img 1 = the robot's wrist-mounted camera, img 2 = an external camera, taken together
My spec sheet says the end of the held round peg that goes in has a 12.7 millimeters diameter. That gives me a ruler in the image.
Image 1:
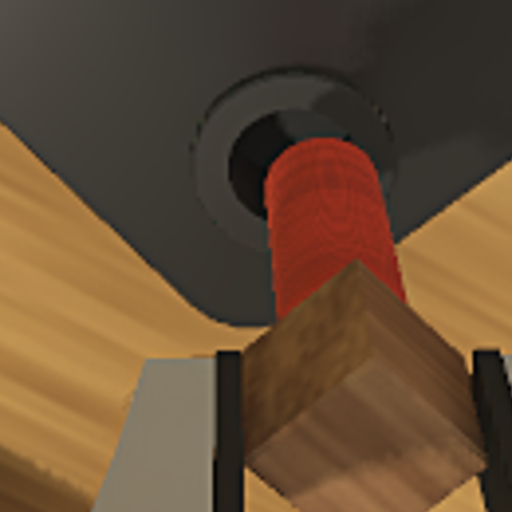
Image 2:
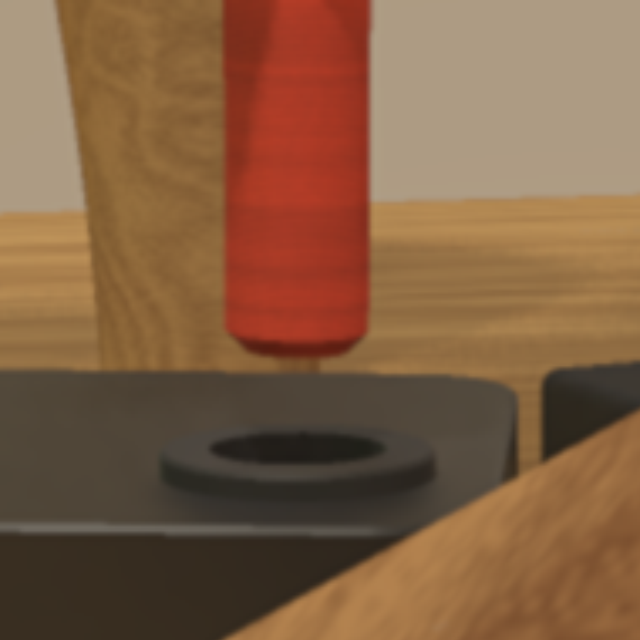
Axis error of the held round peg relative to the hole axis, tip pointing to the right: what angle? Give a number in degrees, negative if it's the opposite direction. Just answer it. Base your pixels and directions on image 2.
-1.0
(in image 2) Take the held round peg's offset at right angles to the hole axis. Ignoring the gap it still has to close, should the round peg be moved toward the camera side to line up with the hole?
Yes
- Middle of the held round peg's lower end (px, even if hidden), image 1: (320, 180)
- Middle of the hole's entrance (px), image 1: (293, 168)
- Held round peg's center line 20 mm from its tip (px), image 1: (336, 276)
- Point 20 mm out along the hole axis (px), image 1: (301, 257)
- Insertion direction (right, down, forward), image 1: [0.00, -0.38, 0.93]
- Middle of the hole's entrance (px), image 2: (297, 448)
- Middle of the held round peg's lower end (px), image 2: (297, 351)
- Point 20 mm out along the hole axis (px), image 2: (293, 217)
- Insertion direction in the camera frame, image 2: [-0.01, 0.94, 0.35]
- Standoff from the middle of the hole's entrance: 7.9 mm
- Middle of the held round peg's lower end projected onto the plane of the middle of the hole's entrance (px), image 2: (298, 440)
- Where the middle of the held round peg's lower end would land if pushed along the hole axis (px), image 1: (316, 148)
